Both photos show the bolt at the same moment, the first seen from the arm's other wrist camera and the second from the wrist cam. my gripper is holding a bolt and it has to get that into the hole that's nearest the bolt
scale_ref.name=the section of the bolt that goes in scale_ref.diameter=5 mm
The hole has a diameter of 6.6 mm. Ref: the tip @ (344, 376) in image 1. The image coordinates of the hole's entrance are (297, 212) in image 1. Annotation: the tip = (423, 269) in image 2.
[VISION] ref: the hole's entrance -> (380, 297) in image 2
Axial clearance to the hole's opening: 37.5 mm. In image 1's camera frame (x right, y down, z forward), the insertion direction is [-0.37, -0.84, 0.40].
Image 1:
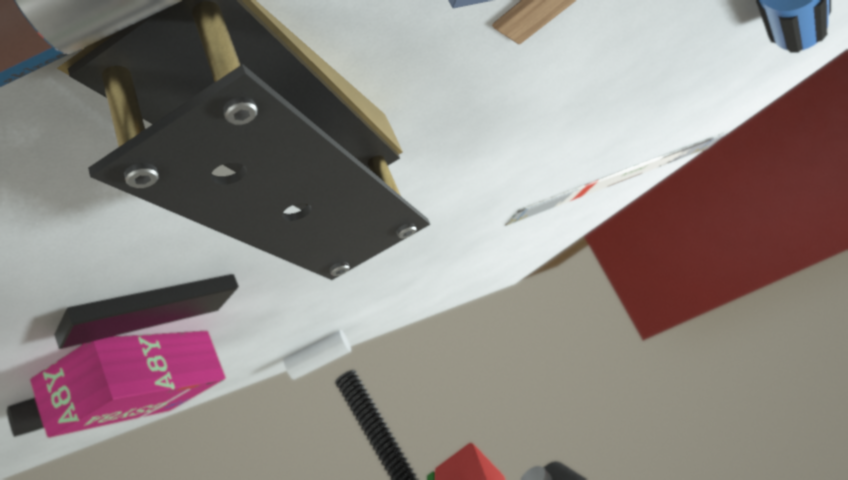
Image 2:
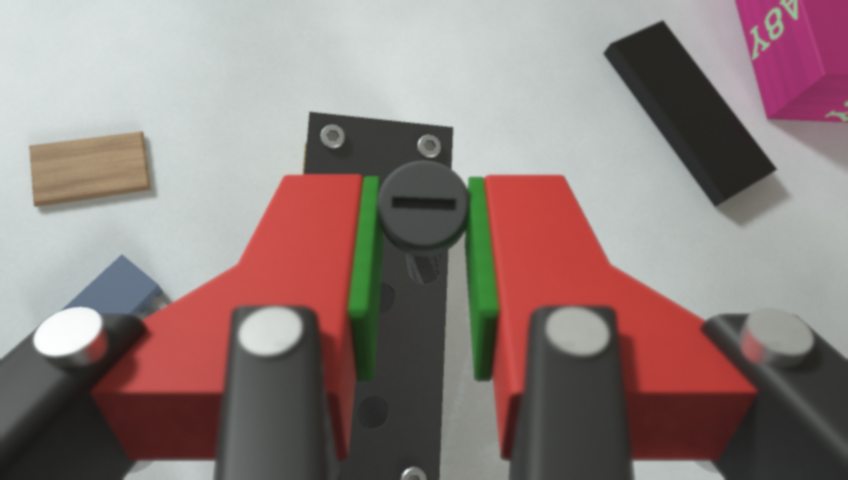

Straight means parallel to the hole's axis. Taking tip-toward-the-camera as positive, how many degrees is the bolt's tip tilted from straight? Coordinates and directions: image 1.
-2 degrees
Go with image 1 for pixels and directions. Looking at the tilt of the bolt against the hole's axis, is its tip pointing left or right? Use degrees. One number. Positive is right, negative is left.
-10
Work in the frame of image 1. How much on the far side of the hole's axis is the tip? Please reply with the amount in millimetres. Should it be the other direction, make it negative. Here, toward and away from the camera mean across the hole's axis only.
2.2
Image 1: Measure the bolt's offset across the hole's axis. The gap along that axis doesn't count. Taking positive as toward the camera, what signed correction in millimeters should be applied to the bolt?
+2.2 mm
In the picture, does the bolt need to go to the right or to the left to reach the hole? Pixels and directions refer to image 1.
It needs to go to the right.
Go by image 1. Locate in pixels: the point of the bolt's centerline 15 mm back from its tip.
(383, 442)
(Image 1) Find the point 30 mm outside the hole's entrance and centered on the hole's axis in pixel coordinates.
(341, 335)
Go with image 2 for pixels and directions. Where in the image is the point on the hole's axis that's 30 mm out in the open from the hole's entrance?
(399, 281)
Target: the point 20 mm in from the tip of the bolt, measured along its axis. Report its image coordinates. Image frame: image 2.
(423, 239)
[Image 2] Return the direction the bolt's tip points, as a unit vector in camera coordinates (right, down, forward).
[0.00, 0.23, 0.97]
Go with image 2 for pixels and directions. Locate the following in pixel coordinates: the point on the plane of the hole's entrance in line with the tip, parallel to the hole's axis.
(393, 292)
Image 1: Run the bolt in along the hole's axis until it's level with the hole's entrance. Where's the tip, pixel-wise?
(289, 220)
